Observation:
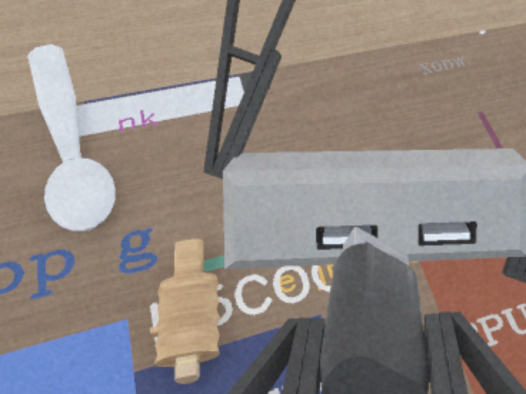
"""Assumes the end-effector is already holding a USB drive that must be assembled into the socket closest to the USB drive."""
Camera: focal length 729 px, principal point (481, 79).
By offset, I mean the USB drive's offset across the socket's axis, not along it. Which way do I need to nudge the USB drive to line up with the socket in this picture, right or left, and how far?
Left, 6 mm

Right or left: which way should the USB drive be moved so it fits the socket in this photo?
left

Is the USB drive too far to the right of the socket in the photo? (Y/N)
Y

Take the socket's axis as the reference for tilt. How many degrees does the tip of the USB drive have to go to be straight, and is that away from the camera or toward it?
3°, away from the camera

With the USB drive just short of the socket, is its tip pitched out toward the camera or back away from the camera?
Out toward the camera

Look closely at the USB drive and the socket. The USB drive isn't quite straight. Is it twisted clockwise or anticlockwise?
clockwise

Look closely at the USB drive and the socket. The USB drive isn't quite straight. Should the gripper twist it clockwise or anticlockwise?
anticlockwise

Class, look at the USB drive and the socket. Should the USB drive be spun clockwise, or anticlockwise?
anticlockwise

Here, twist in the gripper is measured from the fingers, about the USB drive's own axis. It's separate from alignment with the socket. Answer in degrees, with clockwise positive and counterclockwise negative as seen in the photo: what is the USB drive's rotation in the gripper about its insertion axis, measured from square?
+32°

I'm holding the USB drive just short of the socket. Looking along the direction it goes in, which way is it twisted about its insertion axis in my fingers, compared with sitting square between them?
Clockwise

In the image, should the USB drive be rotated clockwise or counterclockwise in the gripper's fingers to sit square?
counterclockwise

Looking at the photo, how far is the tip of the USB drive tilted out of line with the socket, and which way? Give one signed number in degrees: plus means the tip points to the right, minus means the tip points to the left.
2°
